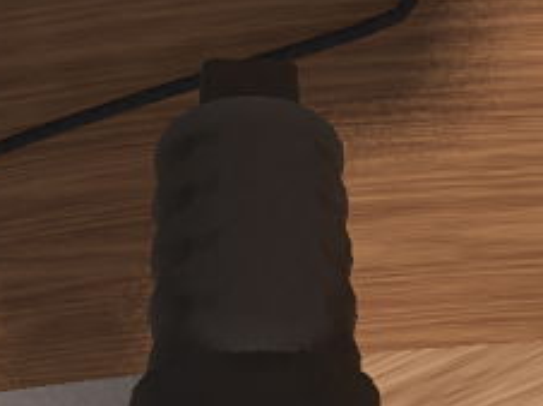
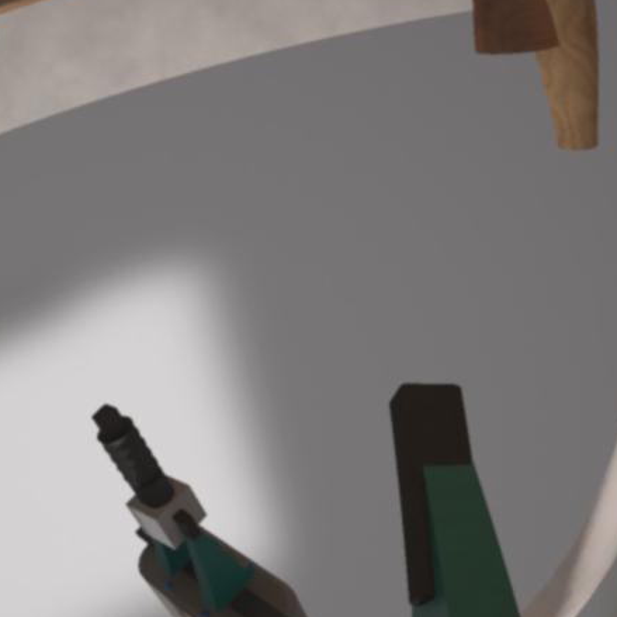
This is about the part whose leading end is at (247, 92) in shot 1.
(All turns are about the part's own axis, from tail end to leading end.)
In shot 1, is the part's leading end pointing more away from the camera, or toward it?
away
